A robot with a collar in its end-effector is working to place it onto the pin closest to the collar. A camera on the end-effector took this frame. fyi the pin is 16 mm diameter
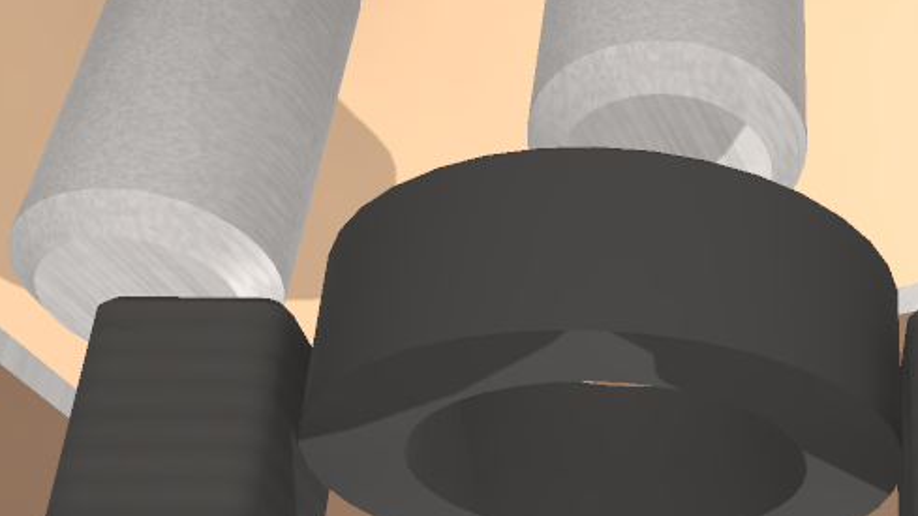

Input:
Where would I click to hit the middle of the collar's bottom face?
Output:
[620, 304]

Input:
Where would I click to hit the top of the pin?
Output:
[666, 172]

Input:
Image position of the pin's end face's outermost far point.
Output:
[661, 241]

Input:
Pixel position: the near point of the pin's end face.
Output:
[673, 94]

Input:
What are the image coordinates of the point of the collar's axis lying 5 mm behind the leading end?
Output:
[614, 392]

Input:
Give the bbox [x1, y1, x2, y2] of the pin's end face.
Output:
[560, 94, 771, 242]

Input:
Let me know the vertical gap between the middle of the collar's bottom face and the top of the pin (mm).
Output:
11

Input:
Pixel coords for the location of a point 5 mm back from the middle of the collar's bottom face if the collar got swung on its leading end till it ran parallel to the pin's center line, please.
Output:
[614, 382]

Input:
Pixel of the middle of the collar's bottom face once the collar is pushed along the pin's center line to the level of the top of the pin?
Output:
[632, 149]

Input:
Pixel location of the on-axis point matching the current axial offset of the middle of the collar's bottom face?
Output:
[657, 326]

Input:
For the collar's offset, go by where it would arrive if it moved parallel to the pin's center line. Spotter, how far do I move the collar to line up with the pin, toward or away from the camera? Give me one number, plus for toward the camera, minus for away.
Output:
-2 mm

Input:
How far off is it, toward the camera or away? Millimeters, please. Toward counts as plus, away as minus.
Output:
+2 mm

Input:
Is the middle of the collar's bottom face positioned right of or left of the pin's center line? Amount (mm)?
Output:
2 mm left

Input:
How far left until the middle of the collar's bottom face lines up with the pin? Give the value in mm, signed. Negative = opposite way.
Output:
-2

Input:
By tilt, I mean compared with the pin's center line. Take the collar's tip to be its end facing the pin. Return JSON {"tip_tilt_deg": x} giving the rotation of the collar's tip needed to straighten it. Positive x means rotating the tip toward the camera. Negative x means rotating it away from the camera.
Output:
{"tip_tilt_deg": -10}

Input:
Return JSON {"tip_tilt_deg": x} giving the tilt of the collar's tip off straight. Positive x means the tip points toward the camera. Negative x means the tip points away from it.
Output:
{"tip_tilt_deg": 10}

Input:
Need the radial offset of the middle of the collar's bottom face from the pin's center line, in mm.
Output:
3
